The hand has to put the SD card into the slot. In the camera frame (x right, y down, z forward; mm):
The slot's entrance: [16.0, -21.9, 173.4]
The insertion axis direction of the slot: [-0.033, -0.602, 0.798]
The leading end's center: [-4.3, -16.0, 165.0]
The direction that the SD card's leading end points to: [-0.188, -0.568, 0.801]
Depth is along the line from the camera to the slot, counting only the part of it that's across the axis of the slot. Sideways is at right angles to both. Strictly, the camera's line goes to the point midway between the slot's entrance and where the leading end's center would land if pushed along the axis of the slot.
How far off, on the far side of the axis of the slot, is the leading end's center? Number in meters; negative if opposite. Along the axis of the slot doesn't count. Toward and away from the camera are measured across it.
-0.0029
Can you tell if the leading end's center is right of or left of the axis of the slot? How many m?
left, 0.0204 m
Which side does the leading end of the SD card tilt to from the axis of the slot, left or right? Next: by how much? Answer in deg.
left, 9.1 degrees
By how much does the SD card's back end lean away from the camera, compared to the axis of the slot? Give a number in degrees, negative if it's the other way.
-0.6
